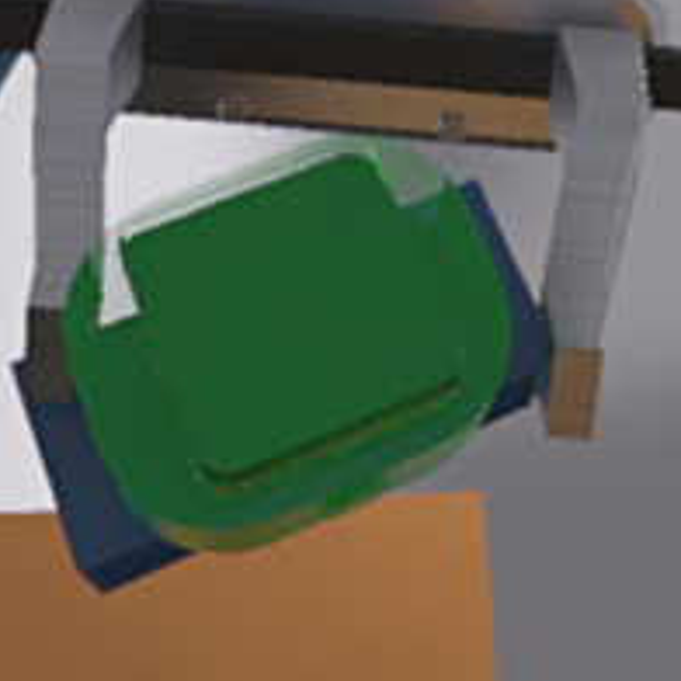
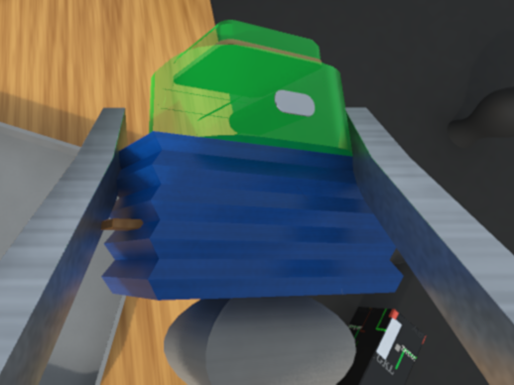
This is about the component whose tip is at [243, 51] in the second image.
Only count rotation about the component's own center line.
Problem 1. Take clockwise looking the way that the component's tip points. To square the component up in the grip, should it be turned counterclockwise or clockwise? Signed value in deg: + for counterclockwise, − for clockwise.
27

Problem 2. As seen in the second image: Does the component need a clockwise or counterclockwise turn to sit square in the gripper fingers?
Counterclockwise

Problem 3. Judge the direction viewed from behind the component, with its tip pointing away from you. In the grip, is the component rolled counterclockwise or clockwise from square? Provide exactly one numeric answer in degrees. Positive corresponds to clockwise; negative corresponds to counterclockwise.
27

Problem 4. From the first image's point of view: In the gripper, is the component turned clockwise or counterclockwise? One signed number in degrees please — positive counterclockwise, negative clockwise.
27
